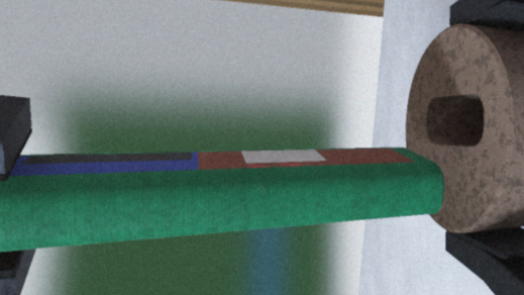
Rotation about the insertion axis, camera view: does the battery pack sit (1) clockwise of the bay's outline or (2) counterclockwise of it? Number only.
1

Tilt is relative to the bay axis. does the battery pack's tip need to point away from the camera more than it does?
yes

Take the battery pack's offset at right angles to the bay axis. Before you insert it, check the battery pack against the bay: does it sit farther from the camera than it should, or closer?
Closer

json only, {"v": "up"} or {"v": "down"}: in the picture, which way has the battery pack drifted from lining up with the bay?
{"v": "down"}
